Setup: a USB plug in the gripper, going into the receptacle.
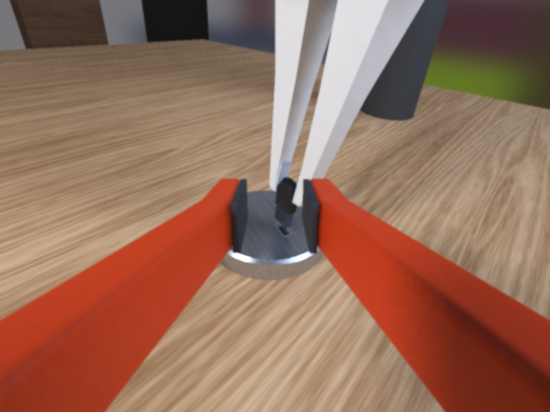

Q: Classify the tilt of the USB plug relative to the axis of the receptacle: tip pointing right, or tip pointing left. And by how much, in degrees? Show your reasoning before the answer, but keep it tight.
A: Tip at (282, 221)
30 mm back along its center line: (289, 181)
If it were straight, that would be at (286, 178)
The difference has a component of 3.2 px right
At about 1.8 px/mm, that's 3.2 / 1.8 = 1.8 mm
Its top leans asin(1.8 / 30) = 3° that way, so its tip points left
Answer: Left, 3°
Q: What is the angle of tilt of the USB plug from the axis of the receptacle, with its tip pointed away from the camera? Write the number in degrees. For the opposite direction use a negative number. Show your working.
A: If it were straight, the USB plug would be seen about 54° from end-on
It's seen about 48° from end-on
Its top leans 54 - 48 = 6° towards the camera, so its tip points away from the camera
Answer: 6
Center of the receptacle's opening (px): (283, 229)
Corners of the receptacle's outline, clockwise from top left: (275, 224), (282, 222), (291, 234), (284, 236)
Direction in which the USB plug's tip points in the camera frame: [-0.12, 0.77, 0.63]
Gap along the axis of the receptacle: 6.0 mm
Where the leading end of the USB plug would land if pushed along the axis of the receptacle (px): (281, 229)
